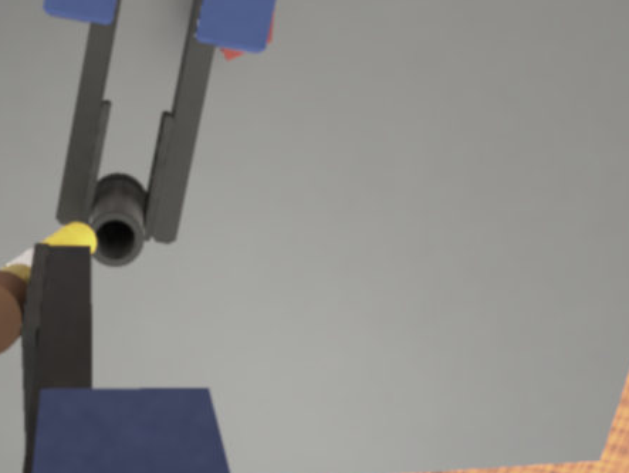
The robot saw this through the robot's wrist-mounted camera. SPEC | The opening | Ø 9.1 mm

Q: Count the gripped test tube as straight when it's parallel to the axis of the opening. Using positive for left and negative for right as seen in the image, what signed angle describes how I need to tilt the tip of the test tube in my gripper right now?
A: 5°
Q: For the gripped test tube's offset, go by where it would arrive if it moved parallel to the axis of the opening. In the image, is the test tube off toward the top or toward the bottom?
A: Top
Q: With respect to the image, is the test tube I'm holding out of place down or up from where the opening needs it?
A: up
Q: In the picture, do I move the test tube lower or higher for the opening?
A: Move it lower in the picture.
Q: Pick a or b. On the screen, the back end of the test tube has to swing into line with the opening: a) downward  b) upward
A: a
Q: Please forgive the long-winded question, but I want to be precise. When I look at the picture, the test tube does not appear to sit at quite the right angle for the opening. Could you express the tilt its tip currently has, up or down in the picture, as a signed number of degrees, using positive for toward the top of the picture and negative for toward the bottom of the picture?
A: -7°
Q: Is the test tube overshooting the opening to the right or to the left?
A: left
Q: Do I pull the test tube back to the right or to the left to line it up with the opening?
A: right
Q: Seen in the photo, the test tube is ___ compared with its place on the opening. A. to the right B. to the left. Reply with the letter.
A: B
